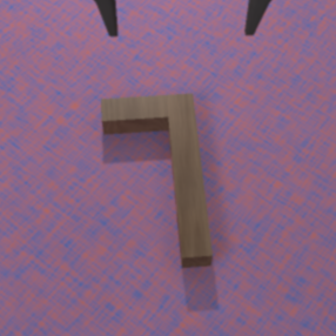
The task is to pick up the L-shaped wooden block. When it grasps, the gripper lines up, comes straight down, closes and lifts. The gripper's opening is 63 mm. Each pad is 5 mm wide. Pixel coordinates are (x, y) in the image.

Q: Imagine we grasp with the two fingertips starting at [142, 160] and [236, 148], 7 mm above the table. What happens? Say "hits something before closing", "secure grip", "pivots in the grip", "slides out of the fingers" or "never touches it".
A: secure grip
